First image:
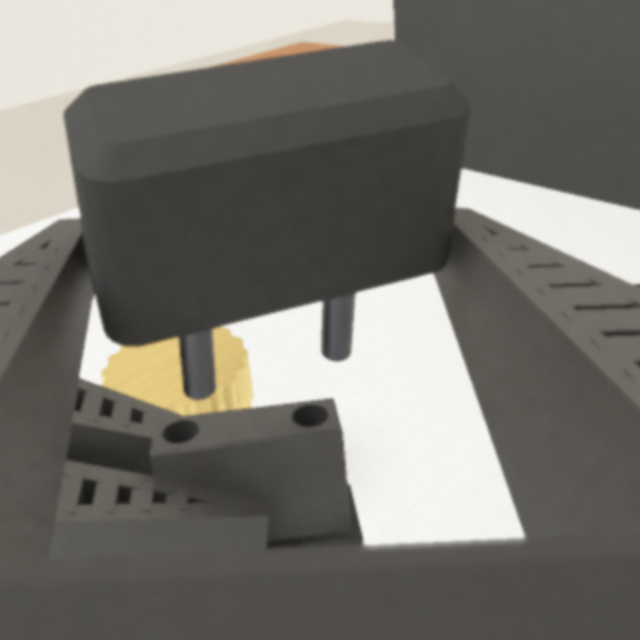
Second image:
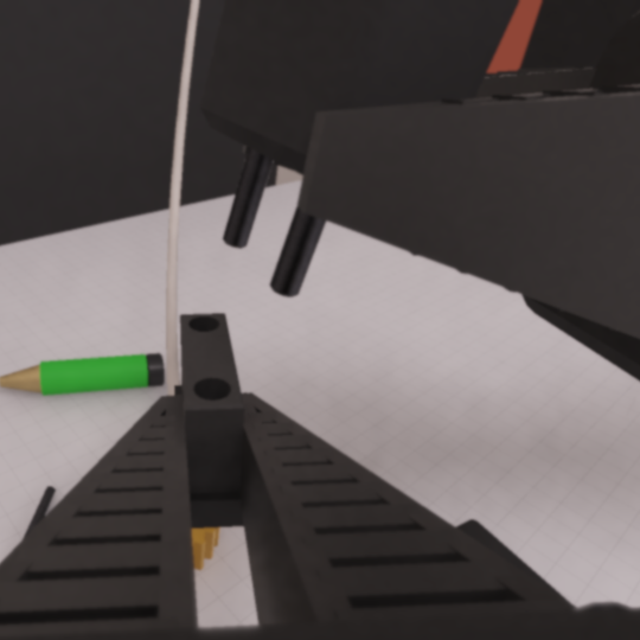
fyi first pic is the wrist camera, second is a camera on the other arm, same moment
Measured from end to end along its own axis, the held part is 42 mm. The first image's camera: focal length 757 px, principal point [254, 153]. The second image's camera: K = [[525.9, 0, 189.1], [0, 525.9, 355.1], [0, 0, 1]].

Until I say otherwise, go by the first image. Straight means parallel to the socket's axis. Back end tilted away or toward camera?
toward
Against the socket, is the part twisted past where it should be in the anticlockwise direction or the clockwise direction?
anticlockwise
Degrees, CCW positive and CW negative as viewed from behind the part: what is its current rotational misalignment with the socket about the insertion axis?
15°
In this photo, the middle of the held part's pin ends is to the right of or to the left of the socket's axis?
right
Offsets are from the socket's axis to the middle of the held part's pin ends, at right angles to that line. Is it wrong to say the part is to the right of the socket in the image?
No
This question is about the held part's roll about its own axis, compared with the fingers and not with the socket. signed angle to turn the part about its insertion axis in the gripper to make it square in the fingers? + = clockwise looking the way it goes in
+16°
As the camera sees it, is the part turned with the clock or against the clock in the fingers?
against
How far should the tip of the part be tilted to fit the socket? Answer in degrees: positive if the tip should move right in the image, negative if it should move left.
+4°
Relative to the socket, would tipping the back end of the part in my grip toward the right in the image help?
No
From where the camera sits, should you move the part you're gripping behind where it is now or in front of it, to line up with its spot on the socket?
Behind
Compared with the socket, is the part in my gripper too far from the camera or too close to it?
It's too close to the camera.
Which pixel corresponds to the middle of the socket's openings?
[245, 423]
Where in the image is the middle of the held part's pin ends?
[269, 370]
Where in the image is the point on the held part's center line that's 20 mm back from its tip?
[268, 250]
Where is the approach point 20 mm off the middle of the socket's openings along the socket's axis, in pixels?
[229, 299]
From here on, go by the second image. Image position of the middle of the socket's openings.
[207, 353]
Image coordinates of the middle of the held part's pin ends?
[256, 266]
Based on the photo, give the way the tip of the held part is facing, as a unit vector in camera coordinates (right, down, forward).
[-0.25, 0.85, 0.46]
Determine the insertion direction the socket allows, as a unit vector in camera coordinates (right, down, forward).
[0.01, 0.84, 0.55]
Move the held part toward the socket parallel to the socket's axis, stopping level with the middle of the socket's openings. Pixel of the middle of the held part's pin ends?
[251, 337]
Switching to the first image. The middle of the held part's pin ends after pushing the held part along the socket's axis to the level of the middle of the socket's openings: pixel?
[279, 454]
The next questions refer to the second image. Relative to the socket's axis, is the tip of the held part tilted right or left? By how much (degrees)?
15° left
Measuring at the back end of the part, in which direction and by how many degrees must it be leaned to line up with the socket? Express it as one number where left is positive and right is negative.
+15°
